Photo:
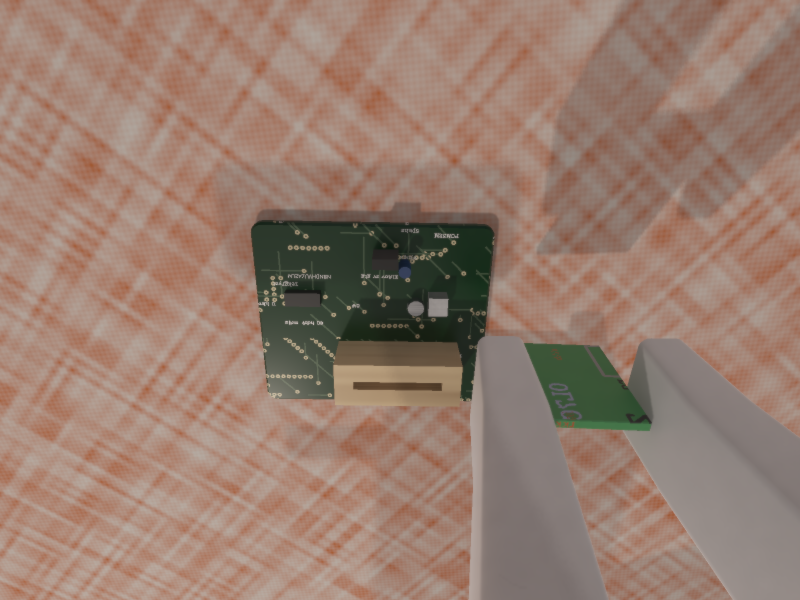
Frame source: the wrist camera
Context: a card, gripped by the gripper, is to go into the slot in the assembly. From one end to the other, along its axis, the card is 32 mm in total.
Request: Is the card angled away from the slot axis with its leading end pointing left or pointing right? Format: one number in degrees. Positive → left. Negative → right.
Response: -2.3

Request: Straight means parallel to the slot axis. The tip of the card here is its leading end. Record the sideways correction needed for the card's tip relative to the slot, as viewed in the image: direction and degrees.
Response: Left, 2.3°

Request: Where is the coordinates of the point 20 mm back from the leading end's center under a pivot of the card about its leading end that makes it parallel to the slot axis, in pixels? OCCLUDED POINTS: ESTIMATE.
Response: [576, 391]

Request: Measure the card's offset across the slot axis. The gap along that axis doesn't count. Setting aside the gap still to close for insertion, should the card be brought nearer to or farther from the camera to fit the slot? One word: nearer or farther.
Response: farther

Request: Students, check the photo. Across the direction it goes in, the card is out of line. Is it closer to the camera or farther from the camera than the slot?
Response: Closer

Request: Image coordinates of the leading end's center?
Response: [551, 347]

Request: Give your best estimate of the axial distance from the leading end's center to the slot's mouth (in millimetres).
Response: 2.4

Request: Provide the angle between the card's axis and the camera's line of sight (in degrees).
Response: 32.1

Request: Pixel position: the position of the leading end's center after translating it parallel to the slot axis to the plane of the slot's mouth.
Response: [548, 342]

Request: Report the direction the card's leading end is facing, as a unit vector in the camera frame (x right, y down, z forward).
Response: [0.04, -0.40, 0.92]

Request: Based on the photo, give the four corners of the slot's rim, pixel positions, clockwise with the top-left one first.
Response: [353, 381], [442, 383], [441, 390], [353, 389]

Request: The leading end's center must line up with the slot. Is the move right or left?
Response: left

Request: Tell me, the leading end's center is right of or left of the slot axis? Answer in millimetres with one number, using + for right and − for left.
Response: 41.9

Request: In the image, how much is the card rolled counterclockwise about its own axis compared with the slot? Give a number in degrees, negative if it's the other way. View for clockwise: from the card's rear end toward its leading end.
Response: 0.0

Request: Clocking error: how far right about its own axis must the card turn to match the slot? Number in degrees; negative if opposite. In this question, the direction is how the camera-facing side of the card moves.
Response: 0.0

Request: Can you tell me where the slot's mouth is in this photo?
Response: [397, 386]
